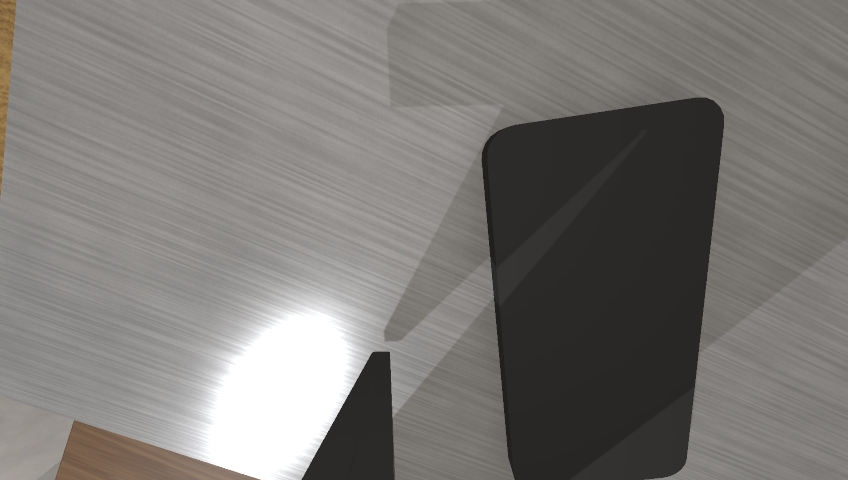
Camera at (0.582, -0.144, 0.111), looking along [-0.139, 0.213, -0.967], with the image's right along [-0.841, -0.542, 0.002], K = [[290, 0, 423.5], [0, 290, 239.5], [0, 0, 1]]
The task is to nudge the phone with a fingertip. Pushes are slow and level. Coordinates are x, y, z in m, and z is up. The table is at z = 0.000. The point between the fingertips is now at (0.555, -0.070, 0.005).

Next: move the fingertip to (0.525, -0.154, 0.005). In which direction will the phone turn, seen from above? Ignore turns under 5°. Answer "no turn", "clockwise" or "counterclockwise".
clockwise
